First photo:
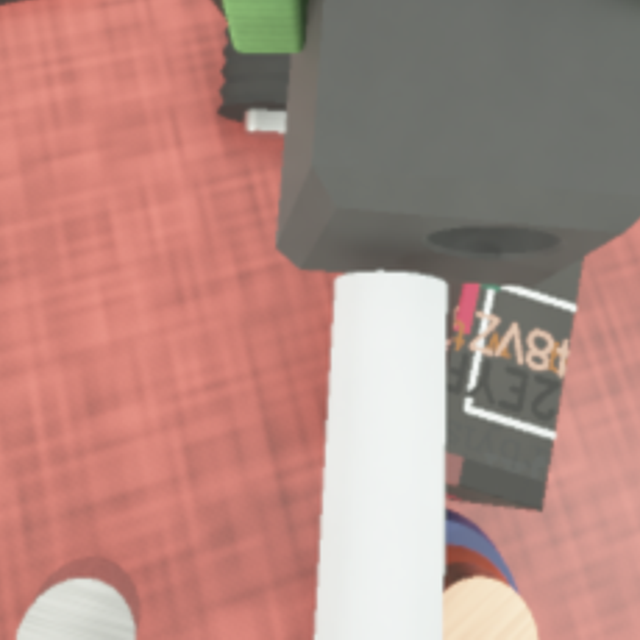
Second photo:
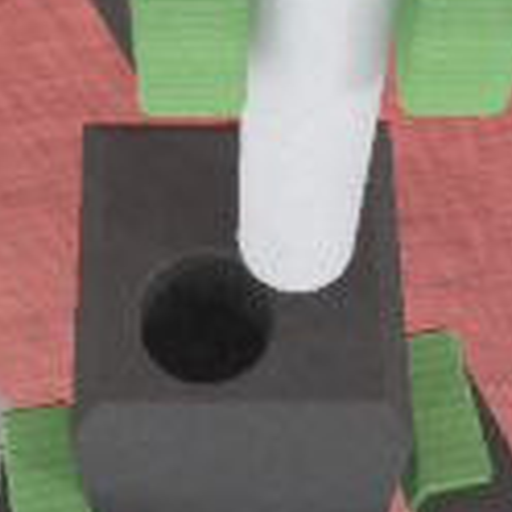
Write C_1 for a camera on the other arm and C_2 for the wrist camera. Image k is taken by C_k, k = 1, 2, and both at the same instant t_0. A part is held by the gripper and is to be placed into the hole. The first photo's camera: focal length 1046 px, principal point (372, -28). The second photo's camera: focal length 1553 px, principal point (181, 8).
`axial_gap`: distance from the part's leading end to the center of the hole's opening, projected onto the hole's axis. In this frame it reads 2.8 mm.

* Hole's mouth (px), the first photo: (493, 244)
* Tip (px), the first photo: (390, 283)
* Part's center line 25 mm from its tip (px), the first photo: (379, 623)
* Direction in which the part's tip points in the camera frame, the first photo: [0.04, -0.89, 0.46]
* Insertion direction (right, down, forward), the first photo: [0.04, -0.89, 0.46]
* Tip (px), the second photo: (295, 237)
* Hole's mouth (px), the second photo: (205, 315)
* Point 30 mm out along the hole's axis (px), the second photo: (202, 147)
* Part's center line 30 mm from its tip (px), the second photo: (315, 50)
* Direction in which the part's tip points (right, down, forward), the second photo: [0.02, 0.54, 0.84]
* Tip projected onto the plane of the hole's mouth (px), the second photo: (294, 250)
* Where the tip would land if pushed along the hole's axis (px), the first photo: (392, 251)
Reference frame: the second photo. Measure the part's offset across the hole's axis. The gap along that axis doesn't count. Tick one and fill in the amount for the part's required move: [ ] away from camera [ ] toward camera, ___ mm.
Toward camera, 6.2 mm
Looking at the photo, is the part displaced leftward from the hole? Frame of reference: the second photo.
No
